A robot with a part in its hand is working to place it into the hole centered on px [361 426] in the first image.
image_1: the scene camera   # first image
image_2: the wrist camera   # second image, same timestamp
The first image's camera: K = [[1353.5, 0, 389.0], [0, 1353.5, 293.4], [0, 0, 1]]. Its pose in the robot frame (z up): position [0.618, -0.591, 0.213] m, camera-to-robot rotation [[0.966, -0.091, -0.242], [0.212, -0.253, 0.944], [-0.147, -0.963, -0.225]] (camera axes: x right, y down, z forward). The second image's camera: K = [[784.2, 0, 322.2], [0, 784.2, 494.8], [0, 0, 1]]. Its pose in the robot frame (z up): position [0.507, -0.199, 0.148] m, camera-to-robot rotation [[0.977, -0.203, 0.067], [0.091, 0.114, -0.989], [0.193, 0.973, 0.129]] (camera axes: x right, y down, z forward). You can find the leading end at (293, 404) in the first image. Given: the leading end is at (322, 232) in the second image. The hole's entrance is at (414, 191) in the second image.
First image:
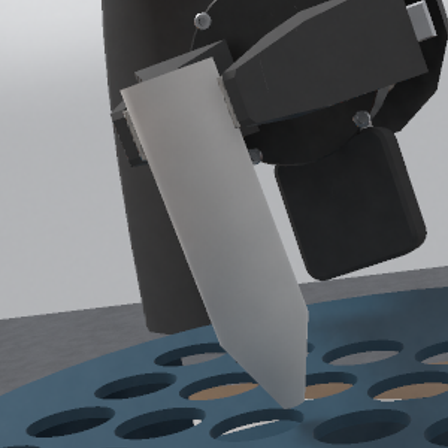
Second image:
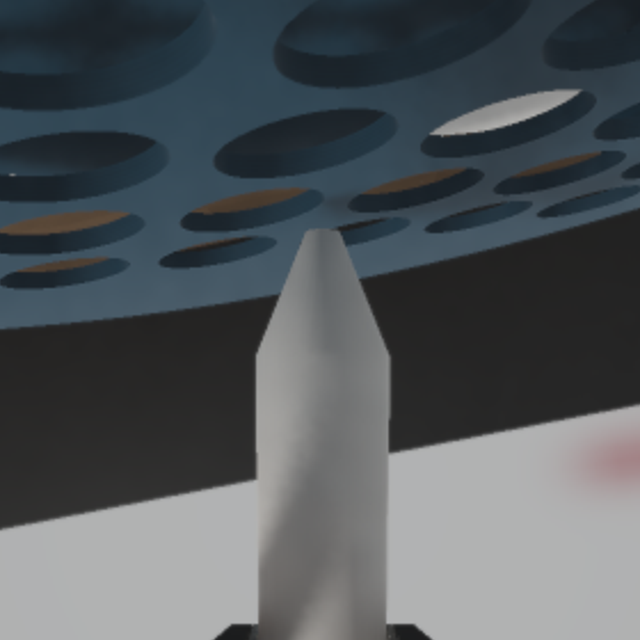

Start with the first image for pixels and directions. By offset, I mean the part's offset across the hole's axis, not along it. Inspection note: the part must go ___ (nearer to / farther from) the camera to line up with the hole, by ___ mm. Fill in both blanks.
Nearer to, 9.9 mm
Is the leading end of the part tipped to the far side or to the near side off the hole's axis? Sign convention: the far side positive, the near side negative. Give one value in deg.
-2
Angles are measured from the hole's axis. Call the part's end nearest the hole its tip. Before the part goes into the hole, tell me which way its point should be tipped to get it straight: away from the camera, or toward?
Away
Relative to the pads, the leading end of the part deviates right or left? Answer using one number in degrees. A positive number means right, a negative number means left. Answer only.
0
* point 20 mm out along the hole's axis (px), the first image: (347, 337)
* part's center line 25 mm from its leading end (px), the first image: (253, 300)
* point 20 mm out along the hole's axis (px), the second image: (437, 319)
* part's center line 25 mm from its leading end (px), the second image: (322, 400)
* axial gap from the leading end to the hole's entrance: 4.5 mm
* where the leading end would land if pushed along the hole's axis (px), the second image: (316, 201)
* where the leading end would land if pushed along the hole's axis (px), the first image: (297, 422)
